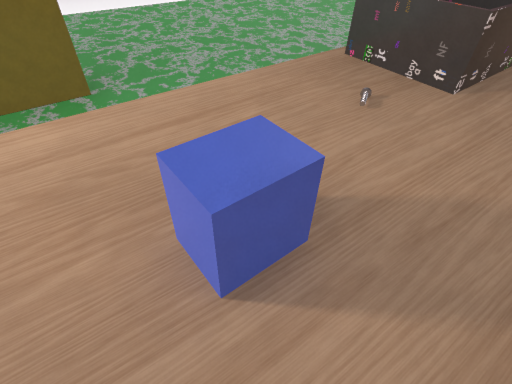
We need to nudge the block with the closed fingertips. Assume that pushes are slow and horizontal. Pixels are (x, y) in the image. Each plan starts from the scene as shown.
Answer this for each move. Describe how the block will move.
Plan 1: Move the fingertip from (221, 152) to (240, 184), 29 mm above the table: It slides, and turns clockwise by about 15° (seen from above).
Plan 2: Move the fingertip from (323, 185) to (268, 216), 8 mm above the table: It slides along with almost no turn.
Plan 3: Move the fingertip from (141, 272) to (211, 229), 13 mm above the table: It slides, and turns clockwise by about 5° (seen from above).
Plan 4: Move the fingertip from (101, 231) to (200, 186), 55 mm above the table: It slides along with almost no turn.
